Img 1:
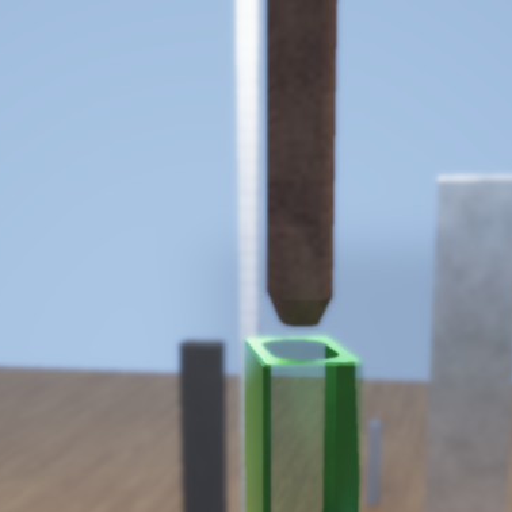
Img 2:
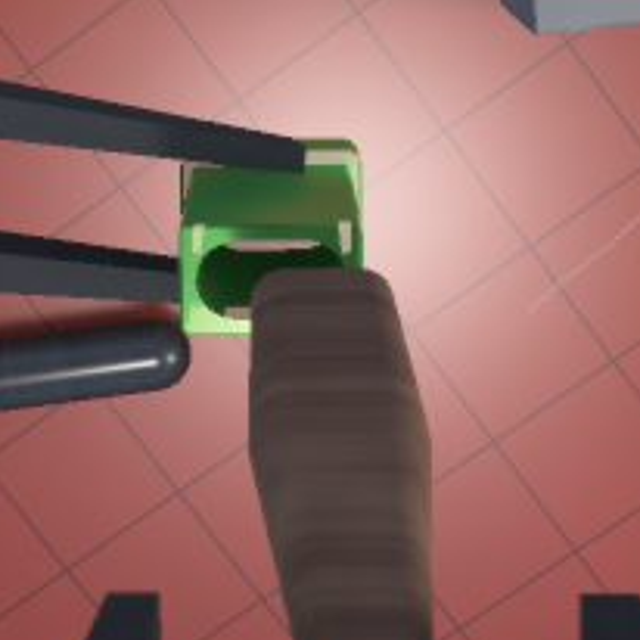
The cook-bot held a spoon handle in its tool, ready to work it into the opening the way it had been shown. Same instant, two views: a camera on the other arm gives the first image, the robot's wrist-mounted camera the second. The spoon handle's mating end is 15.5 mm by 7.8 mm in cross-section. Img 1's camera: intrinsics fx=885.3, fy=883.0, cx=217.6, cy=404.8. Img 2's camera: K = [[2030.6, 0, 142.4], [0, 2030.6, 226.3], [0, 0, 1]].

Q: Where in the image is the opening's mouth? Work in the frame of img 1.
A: (299, 349)
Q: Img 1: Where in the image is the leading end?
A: (298, 322)
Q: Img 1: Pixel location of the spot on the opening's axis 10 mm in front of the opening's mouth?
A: (299, 274)
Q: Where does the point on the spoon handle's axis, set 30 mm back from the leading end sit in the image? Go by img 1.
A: (299, 98)
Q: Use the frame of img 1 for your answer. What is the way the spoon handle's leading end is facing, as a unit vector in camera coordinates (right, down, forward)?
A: [0.01, 0.97, 0.23]
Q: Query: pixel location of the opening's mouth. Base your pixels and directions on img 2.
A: (270, 280)
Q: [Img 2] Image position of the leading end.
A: (321, 294)
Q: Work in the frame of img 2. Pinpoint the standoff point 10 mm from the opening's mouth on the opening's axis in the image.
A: (270, 302)
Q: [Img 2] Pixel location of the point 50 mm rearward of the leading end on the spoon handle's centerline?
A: (338, 435)
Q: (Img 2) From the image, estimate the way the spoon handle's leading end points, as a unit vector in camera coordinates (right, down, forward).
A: [0.06, -0.21, 0.98]
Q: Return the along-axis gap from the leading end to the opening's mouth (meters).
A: 0.0028 m
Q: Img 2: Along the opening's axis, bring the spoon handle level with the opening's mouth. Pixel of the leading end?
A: (320, 288)
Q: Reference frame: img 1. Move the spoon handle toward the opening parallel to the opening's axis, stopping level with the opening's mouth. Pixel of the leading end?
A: (298, 342)
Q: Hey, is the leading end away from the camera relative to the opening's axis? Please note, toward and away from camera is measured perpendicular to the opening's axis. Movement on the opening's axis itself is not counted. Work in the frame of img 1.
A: Yes
